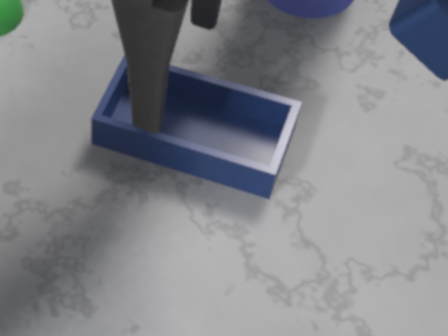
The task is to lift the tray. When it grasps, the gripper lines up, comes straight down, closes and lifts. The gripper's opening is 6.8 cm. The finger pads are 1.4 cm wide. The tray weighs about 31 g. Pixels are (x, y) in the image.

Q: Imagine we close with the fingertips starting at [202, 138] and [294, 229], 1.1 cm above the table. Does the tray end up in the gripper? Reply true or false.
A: true
